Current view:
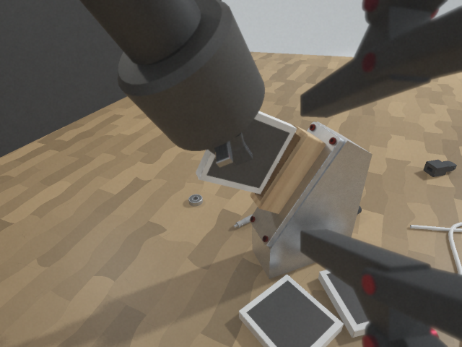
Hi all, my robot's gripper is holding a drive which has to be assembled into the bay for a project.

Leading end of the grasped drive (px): [275, 160]
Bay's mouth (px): [276, 167]
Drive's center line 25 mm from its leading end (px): [253, 153]
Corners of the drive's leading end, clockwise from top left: [290, 125], [296, 129], [260, 193], [256, 187]
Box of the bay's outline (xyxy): [254, 132, 301, 201]
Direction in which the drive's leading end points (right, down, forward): [0.84, 0.22, 0.50]
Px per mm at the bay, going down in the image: 1.1
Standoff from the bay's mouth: 4.3 mm
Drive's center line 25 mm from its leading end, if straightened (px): [254, 151]
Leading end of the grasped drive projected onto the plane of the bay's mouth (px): [278, 161]
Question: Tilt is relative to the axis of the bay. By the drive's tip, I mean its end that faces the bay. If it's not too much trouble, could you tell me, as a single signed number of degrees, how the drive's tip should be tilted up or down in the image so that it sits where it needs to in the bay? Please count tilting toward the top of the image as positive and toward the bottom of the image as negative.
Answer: -3.5°
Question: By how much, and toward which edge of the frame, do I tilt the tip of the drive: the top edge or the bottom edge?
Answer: 3.5° toward the bottom edge
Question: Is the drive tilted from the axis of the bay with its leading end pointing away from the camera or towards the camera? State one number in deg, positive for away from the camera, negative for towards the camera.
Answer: -1.5
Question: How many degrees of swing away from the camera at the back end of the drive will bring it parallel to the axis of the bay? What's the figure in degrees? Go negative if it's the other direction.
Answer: -1.5
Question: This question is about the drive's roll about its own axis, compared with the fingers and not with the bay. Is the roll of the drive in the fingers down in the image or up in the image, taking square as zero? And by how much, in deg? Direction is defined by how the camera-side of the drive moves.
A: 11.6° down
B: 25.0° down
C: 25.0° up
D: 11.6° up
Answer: C
